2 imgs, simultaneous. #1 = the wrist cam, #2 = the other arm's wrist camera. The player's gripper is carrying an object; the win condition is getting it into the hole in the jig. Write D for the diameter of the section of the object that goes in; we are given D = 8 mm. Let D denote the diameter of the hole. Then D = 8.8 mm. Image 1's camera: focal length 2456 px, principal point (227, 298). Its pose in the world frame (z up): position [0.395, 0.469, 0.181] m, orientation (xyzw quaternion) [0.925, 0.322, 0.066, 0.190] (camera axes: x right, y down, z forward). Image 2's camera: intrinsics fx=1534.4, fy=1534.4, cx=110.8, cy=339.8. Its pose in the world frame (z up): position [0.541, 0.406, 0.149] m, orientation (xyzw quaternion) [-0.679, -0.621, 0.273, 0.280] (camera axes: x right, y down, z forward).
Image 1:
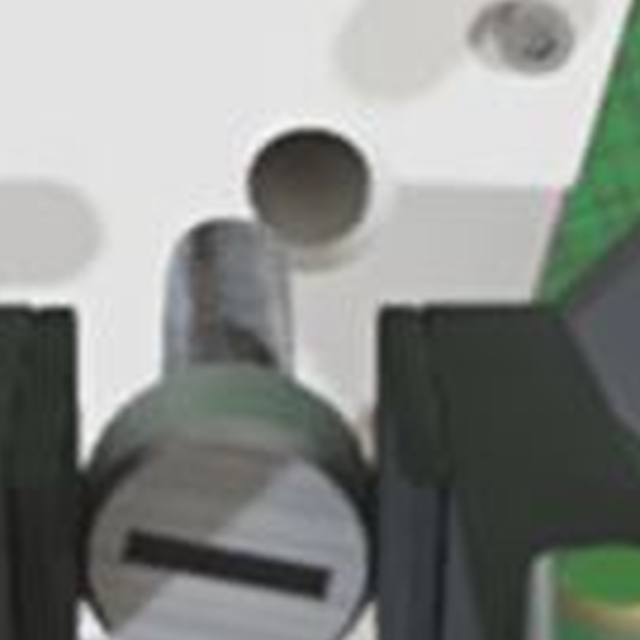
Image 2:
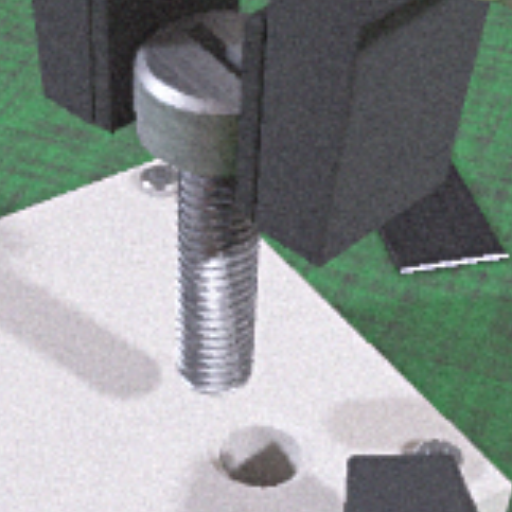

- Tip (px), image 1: (227, 269)
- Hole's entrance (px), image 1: (309, 194)
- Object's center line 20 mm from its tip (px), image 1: (227, 407)
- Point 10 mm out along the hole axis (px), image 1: (314, 251)
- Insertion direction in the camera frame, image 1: [0.00, -0.39, 0.92]
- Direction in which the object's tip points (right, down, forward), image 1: [0.00, -0.39, 0.92]
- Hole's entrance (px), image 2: (261, 447)
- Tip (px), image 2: (214, 370)
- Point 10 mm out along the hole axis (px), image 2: (266, 379)
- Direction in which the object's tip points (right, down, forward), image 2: [0.02, 0.72, 0.69]
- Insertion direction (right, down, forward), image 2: [0.02, 0.72, 0.69]
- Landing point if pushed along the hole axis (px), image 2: (212, 428)
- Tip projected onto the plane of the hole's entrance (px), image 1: (227, 219)
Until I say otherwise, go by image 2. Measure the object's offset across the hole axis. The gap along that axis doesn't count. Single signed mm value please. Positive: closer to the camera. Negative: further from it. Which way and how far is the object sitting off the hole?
-2.3
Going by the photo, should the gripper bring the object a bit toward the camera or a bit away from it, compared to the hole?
A bit toward the camera, 2.3 mm.
